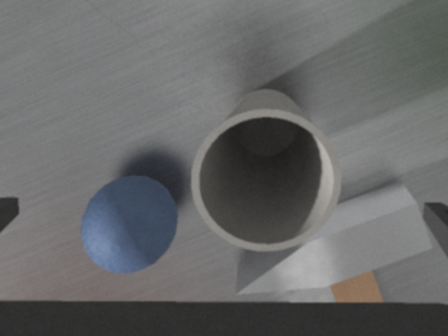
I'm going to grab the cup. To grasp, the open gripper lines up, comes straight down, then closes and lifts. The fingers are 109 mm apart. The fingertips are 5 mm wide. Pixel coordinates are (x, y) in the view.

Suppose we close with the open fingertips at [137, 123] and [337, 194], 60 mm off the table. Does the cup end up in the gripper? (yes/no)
yes
